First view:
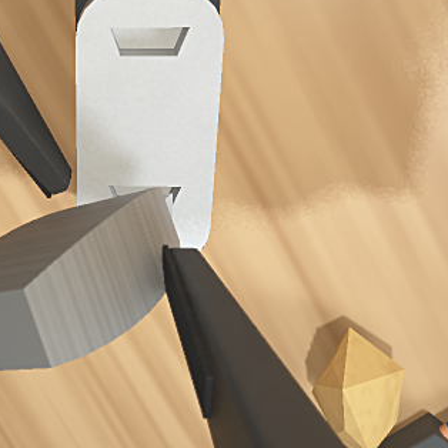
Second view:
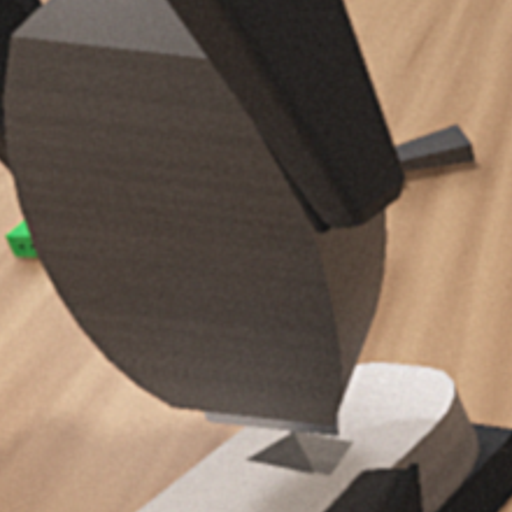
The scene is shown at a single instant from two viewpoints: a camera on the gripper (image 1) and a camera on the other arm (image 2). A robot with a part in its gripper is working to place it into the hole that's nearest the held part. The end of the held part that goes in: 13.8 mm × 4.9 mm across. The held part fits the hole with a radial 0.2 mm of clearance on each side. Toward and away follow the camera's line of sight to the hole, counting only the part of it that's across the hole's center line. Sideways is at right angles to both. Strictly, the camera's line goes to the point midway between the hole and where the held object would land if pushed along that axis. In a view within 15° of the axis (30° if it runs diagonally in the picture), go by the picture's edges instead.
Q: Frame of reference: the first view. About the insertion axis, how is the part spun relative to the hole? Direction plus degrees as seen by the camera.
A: CCW 24°
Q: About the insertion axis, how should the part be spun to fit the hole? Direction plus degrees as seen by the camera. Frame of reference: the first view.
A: CW 24°
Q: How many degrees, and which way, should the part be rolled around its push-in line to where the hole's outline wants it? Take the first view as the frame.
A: 24° clockwise.
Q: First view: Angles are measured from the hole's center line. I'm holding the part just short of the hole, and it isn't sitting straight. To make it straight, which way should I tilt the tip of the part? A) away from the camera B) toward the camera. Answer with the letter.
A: B
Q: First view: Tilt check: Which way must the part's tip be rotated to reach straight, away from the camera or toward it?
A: The tip must be rotated 12° toward the camera.
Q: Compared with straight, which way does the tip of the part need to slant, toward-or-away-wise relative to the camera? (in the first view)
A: Toward the camera
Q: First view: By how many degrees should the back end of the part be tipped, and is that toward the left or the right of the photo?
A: 26°, toward the right.
